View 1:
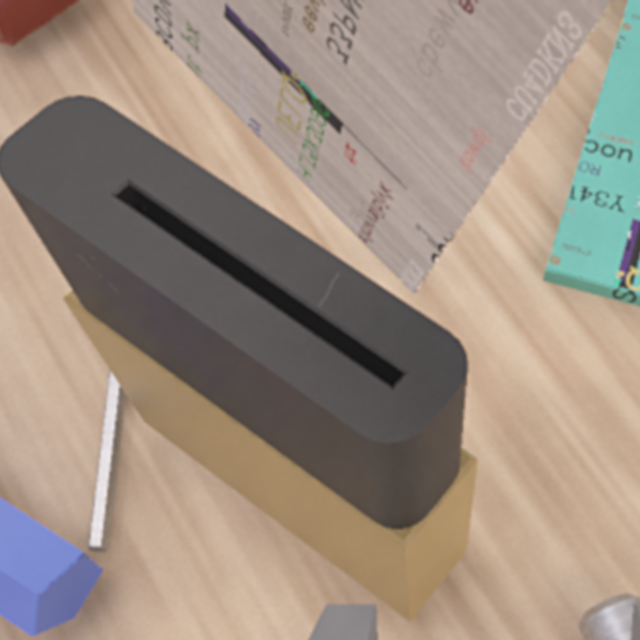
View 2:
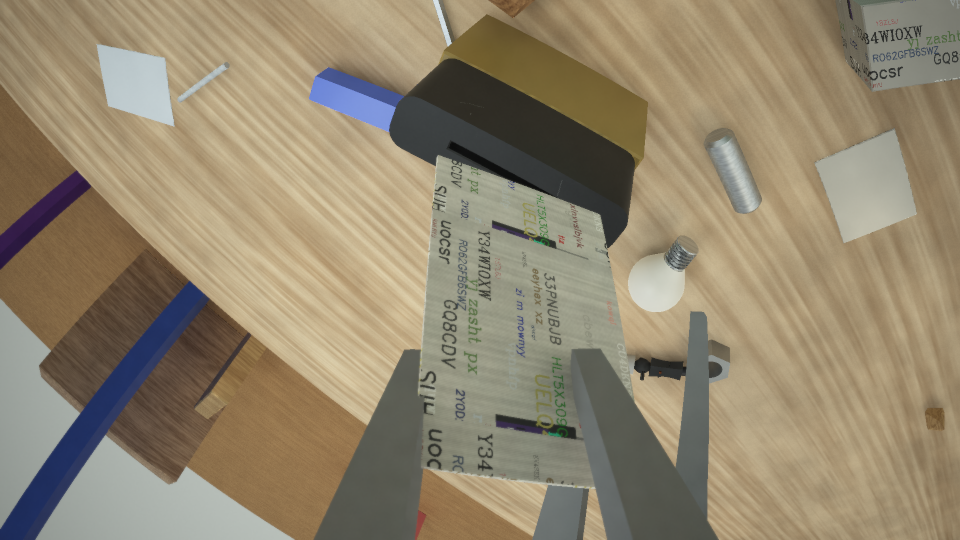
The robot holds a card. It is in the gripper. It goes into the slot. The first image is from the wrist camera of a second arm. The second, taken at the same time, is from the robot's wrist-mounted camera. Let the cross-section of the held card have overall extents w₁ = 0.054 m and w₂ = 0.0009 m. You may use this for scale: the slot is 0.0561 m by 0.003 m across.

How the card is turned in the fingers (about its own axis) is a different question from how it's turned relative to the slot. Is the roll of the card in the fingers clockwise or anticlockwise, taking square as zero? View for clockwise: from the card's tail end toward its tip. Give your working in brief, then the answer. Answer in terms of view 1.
Across its tip, its midline runs from (143, 18) to (408, 285)
Square in the fingers, that would run from (95, 76) to (446, 226)
So it's rolled about 25° clockwise
Answer: clockwise
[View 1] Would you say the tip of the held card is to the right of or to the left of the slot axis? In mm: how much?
7.9 mm right
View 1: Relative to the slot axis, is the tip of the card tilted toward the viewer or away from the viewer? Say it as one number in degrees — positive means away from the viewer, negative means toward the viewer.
17
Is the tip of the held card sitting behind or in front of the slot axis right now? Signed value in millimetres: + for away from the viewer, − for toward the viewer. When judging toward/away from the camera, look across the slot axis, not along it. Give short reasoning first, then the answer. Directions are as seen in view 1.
View 1: tip at (278, 154), slot at (254, 279)
View 2: tip at (523, 186), slot at (524, 185)
Let g be the gap along the axis, d the offset away from view 1's camera, and s the offset to the right in view 1
s ≈ 7.9 mm
In view 1 it looks 15.6 mm out along the axis: 0.58 g + 0.81 d - 0.04 s = 15.6
In view 2 it looks 0.4 mm out along the axis: 0.57 g - 0.56 d - 0.61 s = 0.4
Solving: g = 16.7 mm, d = 7.7 mm
Answer: 7.7
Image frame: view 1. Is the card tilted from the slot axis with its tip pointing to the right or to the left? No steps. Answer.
left
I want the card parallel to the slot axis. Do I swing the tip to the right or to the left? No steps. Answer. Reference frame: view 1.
right
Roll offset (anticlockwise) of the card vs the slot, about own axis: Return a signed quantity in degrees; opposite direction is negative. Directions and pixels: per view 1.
-4
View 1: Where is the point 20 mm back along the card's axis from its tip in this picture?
(292, 74)
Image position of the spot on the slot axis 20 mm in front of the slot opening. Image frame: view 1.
(228, 193)
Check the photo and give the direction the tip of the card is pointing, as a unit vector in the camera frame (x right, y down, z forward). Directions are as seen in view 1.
[-0.28, 0.16, 0.95]
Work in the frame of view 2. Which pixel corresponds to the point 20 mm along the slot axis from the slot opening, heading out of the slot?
(509, 219)
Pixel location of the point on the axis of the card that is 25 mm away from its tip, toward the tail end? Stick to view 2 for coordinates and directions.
(528, 251)
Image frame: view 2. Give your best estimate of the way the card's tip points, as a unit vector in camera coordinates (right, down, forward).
[0.00, -0.78, 0.63]
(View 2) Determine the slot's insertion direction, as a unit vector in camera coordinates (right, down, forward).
[0.29, -0.64, 0.71]
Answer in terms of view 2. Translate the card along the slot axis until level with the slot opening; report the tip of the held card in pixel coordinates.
(535, 159)
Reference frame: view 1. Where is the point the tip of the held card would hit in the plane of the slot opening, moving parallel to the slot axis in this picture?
(294, 229)
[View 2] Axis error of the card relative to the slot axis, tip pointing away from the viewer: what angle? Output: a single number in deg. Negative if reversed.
-4
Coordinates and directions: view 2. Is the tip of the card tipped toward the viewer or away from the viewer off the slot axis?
toward
